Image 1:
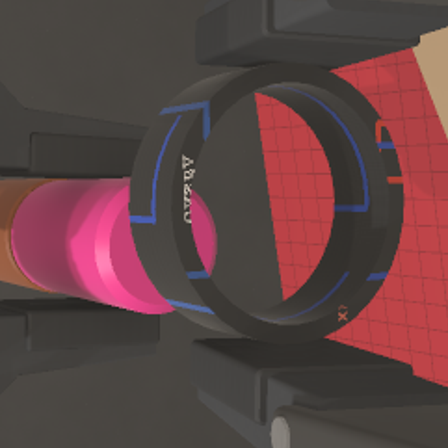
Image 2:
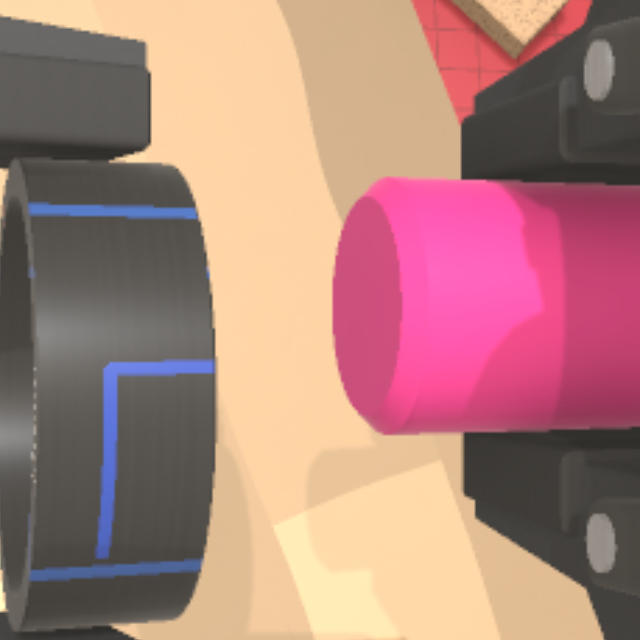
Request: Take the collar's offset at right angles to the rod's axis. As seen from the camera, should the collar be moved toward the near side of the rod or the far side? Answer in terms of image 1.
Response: near
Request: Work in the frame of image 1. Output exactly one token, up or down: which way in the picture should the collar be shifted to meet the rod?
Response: down
